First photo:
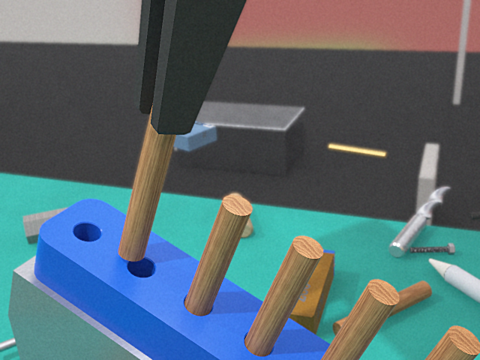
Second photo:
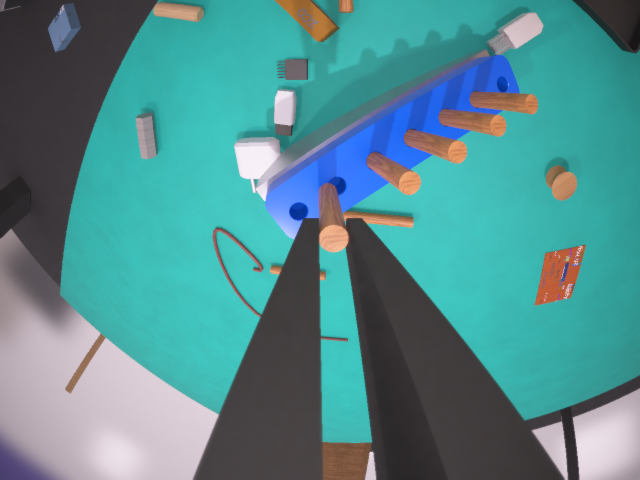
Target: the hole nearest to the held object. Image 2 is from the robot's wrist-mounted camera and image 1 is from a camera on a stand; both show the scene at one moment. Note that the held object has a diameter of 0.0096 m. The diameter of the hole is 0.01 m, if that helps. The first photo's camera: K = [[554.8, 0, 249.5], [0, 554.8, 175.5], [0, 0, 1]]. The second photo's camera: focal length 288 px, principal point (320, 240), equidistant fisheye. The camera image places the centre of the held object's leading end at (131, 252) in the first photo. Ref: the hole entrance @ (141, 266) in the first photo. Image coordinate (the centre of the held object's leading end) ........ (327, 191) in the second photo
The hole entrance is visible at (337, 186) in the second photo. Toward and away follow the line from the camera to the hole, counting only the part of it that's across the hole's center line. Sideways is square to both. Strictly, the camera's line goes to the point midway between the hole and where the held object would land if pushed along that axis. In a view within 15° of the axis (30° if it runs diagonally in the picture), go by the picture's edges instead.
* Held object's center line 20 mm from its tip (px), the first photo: (142, 206)
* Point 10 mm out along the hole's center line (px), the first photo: (147, 246)
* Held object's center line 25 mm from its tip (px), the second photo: (329, 205)
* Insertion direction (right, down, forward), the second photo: [-0.12, -0.44, 0.89]
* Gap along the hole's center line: 2 mm
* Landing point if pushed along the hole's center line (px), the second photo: (327, 190)
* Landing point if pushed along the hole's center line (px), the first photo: (130, 257)

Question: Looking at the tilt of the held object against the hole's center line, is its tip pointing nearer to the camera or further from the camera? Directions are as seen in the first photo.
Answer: Nearer

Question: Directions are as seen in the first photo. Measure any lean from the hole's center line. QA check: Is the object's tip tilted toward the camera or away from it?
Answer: The tip is tilted 7° toward the camera.

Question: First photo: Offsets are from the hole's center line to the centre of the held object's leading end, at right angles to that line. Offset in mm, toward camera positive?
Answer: -3 mm

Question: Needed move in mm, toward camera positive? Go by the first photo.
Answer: 3 mm
